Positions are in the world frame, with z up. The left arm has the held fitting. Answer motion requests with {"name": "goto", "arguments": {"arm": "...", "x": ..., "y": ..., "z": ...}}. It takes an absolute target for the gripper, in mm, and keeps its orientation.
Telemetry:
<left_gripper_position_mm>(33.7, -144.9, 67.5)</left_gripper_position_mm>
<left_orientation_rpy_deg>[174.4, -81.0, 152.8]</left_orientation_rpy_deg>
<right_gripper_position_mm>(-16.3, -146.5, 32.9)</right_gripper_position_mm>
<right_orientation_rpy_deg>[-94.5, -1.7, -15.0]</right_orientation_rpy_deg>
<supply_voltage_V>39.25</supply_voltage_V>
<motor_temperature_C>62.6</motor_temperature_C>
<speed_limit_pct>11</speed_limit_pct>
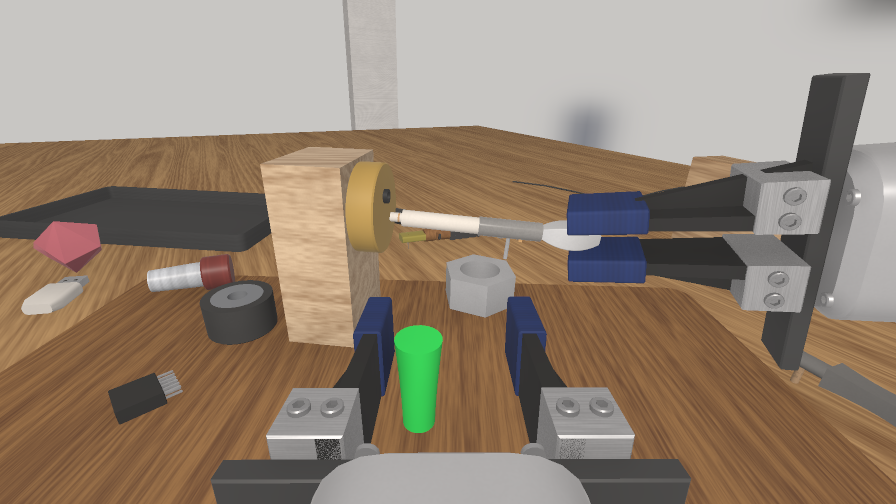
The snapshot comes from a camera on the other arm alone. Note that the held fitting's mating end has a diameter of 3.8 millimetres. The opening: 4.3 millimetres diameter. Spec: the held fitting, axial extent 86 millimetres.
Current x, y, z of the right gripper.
(-16.3, -146.5, 32.9)
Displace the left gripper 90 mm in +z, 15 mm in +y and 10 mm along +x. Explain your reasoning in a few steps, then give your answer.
Now at (33.7, -144.9, 67.5)
Move by (10.0, 15.0, 90.0)
x: 33.7 + 10.0 = 43.7
y: -144.9 + 15.0 = -129.9
z: 67.5 + 90.0 = 157.5
Final answer: {"name": "goto", "arguments": {"arm": "left", "x": 43.7, "y": -129.9, "z": 157.5}}
